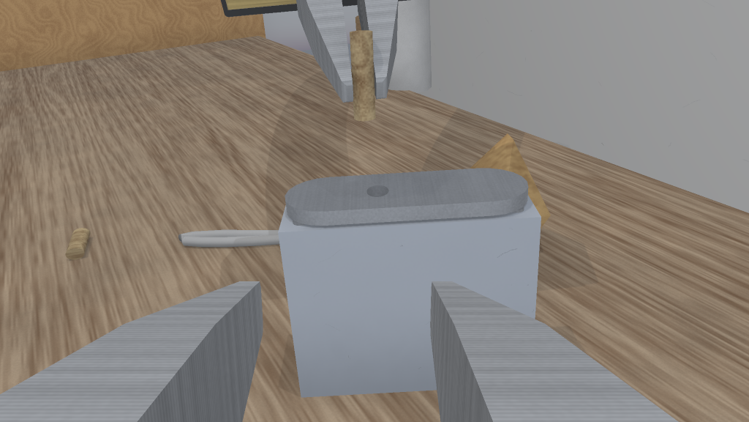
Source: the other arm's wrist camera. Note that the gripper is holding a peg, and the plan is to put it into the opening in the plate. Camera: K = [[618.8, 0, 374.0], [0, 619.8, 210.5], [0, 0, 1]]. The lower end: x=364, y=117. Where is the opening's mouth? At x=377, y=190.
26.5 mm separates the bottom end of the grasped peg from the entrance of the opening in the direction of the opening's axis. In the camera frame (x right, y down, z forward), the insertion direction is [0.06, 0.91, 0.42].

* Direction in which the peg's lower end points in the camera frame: [0.04, 0.93, 0.36]
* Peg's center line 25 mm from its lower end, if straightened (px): x=359, y=36
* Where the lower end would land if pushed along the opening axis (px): x=370, y=194
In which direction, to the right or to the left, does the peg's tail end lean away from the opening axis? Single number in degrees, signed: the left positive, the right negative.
-1
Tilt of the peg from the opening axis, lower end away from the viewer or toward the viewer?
Toward
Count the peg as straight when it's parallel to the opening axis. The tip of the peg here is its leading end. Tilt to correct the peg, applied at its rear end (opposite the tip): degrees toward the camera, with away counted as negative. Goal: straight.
4°
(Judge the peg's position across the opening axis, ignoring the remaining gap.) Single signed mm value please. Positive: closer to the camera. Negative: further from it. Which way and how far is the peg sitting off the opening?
2.6
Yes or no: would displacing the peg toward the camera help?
No
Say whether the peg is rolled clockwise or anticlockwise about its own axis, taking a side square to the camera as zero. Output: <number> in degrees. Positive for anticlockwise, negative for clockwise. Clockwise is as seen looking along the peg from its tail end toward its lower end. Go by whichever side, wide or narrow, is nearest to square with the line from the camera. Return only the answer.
-3
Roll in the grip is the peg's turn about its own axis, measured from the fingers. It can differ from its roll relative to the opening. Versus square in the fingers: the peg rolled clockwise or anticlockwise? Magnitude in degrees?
Clockwise, 7°
